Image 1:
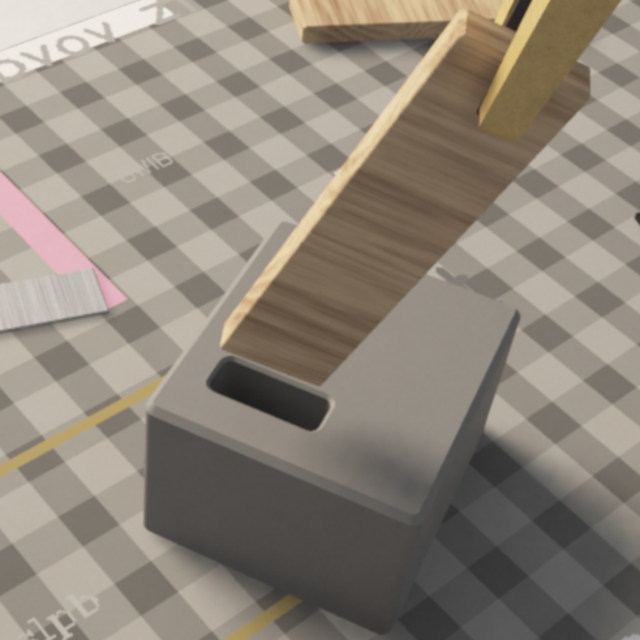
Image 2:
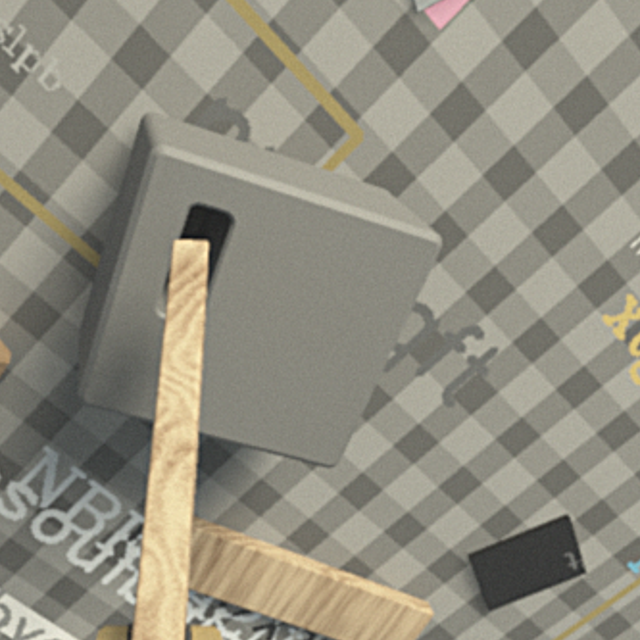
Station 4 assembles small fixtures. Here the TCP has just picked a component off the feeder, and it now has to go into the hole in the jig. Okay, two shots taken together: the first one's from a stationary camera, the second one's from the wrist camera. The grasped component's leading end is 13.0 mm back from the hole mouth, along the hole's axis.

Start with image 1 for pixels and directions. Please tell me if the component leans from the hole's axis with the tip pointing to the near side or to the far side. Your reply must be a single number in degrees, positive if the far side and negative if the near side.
+9
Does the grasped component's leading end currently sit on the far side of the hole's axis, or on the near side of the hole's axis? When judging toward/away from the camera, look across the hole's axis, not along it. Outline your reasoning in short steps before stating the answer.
Image 1: tip at (271, 356), hole at (270, 393)
Image 2: tip at (189, 283), hole at (194, 265)
Let g be the gap along the axis, d the offset away from image 1's camera, and s the offset to the right in image 1
s ≈ -0.6 mm
In image 1 it looks 6.9 mm out along the axis: 0.65 g + 0.76 d = 6.9
In image 2 it looks -1.9 mm across the axis (right is positive): 0.96 d - 0.29 s = -1.9
Solving: g = 13.1 mm, d = -2.2 mm
Final answer: near side
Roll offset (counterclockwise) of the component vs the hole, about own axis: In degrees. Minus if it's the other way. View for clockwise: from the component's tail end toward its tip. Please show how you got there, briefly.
Across its tip, its midline runs from (224, 338) to (318, 373)
Matched to the hole, that would run from (229, 326) to (313, 386)
So it's rolled about 18° counterclockwise
Final answer: +18
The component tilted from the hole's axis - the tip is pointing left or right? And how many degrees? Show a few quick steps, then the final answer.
Tip at (271, 356)
50 mm back along its center line: (398, 205)
If it were straight, that would be at (298, 147)
The difference has a component of 105.5 px right
At about 6.29 px/mm, that's 105.5 / 6.29 = 16.8 mm
Its tail end leans asin(16.8 / 50) = 20° that way, so its tip points left
Final answer: left, 20°
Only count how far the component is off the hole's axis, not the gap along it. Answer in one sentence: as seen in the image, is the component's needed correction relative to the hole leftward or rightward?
Its needed correction is rightward.
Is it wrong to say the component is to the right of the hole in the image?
Yes
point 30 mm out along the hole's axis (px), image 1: (284, 284)
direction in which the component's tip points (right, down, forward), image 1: [-0.40, 0.48, 0.78]
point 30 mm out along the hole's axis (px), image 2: (210, 317)
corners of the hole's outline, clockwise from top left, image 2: (191, 203), (234, 216), (196, 323), (155, 312)
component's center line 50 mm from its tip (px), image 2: (173, 482)
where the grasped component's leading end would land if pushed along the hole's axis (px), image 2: (183, 263)
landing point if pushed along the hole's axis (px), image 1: (266, 400)
